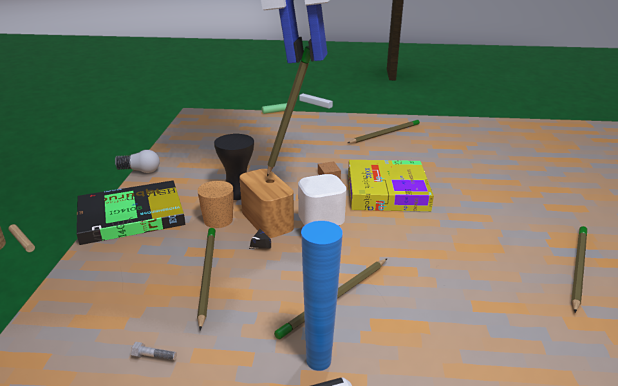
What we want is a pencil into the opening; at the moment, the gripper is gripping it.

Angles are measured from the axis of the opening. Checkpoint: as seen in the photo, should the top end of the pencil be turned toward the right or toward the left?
left

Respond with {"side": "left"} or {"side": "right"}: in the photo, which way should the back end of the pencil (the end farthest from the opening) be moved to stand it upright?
{"side": "left"}

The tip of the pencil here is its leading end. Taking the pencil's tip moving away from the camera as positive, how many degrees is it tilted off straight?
5°

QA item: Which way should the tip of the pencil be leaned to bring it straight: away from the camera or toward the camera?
The tip should be leaned 5° toward the camera.

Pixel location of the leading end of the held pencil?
[267, 176]

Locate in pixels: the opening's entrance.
[270, 180]

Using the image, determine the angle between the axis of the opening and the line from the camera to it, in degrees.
61°

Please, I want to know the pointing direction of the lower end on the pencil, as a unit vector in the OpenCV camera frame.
[-0.31, 0.79, 0.53]

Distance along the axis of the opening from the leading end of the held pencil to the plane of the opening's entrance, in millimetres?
8.1 mm

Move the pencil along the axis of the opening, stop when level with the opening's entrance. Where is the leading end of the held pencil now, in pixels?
[267, 183]

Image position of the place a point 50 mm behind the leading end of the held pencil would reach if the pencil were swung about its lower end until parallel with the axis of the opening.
[265, 128]

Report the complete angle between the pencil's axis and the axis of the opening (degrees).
18°
